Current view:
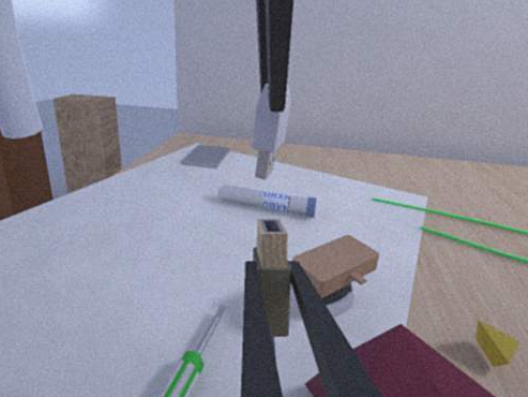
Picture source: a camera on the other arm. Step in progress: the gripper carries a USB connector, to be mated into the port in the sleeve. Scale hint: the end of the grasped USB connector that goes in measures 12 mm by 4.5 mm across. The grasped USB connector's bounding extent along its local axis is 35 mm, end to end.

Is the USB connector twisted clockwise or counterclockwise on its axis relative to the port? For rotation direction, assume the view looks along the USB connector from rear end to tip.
clockwise
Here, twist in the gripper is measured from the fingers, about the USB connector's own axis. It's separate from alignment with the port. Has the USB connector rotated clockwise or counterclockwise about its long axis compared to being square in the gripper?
clockwise
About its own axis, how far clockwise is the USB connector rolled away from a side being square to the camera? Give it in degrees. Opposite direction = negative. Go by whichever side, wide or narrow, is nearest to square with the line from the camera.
13
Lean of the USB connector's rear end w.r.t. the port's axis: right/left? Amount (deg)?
right, 7°
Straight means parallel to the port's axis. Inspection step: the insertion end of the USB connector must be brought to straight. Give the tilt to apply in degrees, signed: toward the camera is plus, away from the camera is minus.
13°
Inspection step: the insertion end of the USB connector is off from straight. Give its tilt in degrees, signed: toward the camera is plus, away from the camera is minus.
-13°
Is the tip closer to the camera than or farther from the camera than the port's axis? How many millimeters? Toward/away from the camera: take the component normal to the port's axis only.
farther, 3 mm
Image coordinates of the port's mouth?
[271, 225]
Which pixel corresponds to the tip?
[264, 173]
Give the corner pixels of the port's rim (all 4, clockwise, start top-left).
[263, 220], [275, 220], [281, 231], [267, 231]
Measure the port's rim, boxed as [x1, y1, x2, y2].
[263, 220, 281, 231]
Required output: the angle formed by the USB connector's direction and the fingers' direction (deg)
9°
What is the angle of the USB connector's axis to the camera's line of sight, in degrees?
66°
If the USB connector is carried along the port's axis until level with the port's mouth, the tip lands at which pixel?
[263, 222]
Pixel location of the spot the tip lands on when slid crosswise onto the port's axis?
[272, 175]
